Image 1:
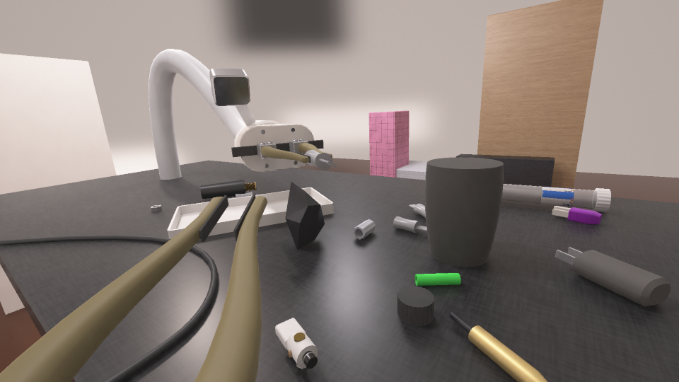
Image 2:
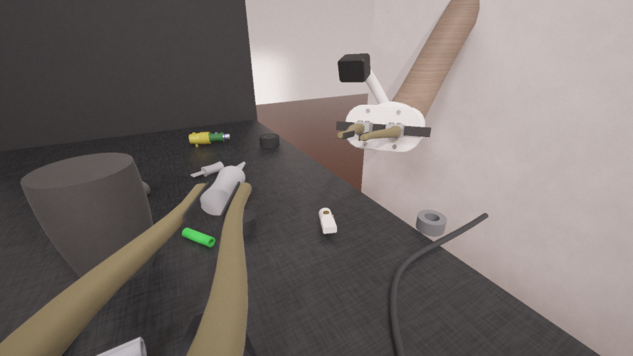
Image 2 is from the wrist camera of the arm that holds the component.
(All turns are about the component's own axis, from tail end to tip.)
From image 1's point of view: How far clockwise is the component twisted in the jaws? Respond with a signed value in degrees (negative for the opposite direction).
30
